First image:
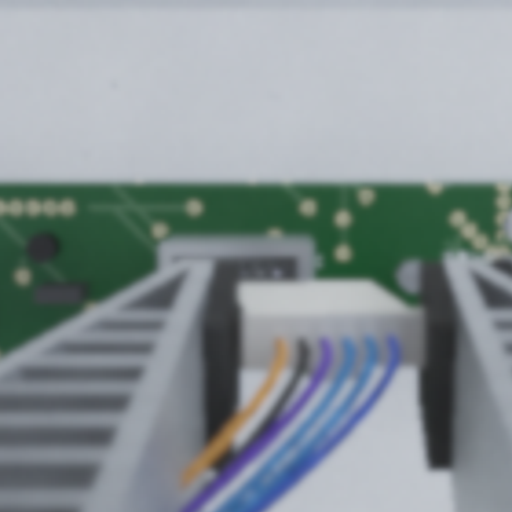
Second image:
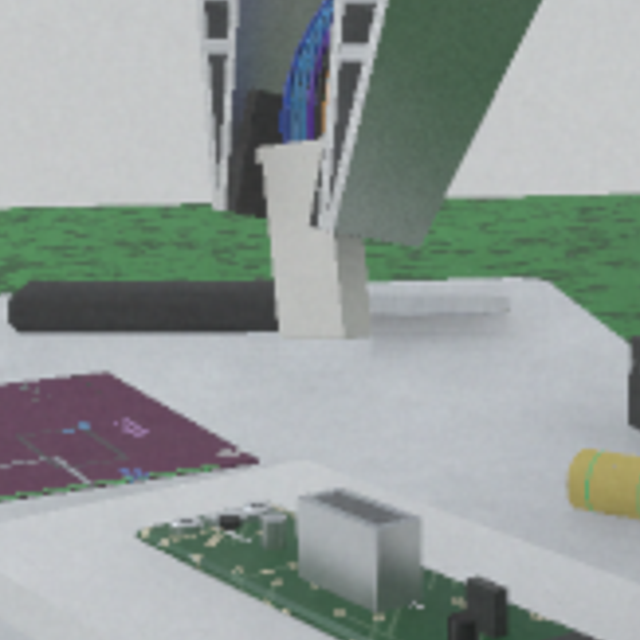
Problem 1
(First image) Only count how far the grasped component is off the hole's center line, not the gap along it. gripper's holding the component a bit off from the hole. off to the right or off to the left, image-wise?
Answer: to the right

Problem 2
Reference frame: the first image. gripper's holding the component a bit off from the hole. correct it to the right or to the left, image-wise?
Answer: to the left

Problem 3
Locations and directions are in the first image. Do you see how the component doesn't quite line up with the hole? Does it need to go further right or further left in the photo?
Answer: It needs to go further left.

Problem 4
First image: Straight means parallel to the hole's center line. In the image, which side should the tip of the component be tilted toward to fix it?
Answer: Right

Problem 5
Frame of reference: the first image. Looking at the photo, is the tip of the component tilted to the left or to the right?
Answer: To the left.

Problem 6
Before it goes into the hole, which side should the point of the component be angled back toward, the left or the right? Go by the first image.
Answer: It should be angled back toward the right.

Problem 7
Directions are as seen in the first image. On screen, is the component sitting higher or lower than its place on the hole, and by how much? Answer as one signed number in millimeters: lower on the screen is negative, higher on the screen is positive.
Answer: -1 mm

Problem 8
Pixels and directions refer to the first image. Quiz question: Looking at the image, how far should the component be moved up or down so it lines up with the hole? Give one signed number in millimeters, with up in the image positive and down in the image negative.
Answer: +1 mm
